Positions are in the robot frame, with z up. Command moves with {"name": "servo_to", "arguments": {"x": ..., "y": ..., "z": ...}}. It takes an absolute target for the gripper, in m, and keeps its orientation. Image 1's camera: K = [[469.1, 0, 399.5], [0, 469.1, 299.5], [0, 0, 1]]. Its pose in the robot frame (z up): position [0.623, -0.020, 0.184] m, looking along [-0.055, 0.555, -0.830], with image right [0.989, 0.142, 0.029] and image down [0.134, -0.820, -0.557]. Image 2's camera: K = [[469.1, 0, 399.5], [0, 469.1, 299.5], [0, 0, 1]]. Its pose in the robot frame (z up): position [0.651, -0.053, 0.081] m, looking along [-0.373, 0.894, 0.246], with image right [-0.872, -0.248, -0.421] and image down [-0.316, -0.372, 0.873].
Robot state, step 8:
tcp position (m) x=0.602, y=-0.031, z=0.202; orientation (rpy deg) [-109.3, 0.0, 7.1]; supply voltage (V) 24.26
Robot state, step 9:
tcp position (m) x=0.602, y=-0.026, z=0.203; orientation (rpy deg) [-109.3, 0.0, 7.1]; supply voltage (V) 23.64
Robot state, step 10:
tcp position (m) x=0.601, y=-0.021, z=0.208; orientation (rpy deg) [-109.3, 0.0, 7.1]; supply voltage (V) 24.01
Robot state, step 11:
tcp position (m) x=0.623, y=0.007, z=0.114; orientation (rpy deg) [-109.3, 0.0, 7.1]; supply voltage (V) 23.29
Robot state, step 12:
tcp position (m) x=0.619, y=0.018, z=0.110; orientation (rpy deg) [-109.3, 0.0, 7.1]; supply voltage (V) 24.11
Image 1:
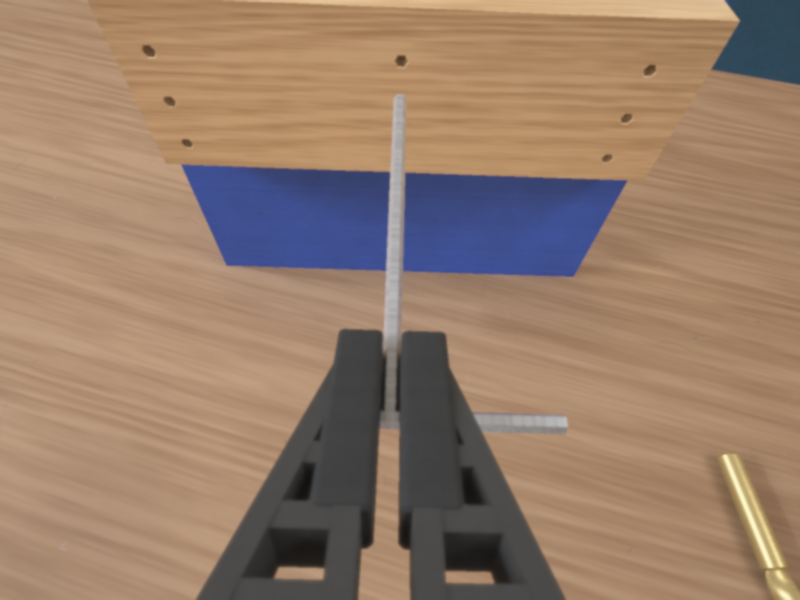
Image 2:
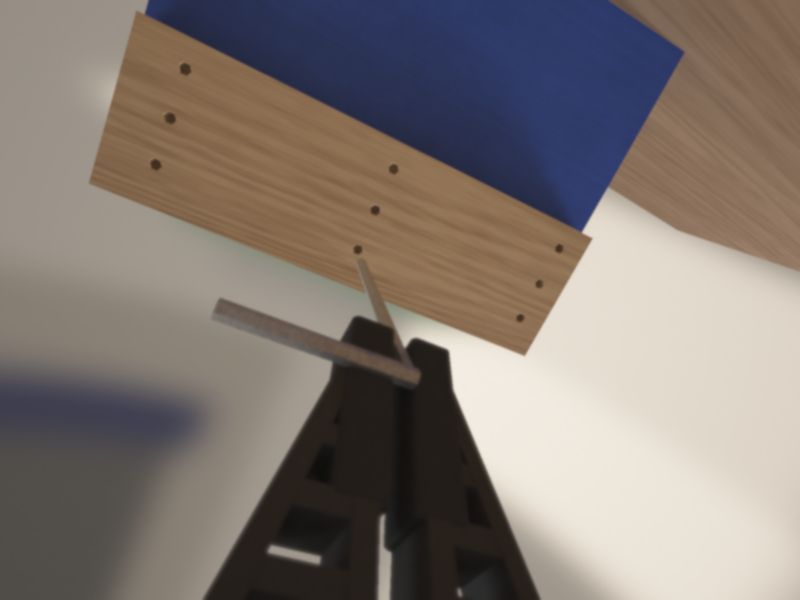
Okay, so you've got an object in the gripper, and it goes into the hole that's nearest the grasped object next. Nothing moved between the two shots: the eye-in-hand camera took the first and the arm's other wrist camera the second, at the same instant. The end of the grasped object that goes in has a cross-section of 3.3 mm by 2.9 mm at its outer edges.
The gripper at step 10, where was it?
x=0.601, y=-0.021, z=0.208
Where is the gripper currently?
x=0.619, y=0.018, z=0.110
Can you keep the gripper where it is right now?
{"name": "servo_to", "arguments": {"x": 0.619, "y": 0.018, "z": 0.110}}
